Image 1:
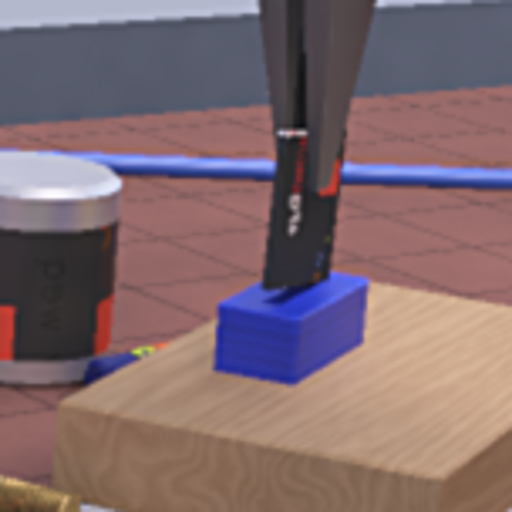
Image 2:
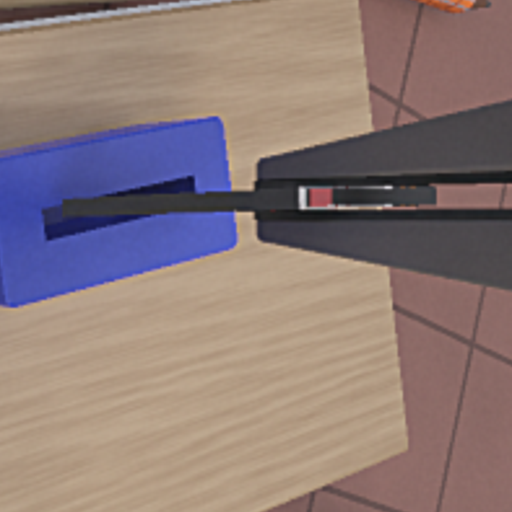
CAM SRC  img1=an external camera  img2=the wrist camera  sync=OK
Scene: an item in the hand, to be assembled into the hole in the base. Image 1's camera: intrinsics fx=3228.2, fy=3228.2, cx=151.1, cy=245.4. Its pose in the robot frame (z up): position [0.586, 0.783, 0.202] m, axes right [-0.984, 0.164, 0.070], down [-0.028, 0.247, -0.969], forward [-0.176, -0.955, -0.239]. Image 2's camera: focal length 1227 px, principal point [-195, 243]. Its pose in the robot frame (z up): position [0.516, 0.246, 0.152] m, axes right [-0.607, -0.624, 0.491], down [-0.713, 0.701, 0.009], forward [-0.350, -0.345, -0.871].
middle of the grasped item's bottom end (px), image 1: [295, 285]
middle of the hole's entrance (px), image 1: [295, 290]
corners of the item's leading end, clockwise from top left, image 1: [261, 289], [320, 278], [329, 280], [269, 291]
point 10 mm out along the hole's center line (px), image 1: [299, 242]
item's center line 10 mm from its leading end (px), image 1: [301, 236]
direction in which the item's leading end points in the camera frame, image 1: [-0.10, 0.98, 0.16]
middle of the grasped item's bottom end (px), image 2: [130, 206]
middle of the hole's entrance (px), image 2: [122, 206]
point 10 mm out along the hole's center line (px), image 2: [183, 205]
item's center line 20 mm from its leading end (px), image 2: [271, 200]
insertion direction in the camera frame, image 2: [-0.49, -0.01, 0.87]
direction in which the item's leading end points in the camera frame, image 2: [-0.56, 0.01, 0.83]
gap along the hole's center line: 1.1 mm
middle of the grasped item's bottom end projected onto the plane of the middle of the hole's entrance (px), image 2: [123, 206]
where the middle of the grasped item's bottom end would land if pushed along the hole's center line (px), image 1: [295, 290]
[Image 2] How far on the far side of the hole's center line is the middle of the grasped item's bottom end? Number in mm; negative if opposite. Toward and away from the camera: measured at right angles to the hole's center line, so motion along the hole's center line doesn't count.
0.1
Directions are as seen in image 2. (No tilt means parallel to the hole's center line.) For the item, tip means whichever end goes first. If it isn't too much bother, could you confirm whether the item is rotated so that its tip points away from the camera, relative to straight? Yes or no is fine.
No
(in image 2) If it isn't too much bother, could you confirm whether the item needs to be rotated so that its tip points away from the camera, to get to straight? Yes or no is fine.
Yes
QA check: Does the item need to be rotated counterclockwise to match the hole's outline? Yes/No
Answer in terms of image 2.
Yes
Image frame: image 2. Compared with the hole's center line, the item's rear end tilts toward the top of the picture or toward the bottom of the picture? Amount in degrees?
up, 0.7 degrees
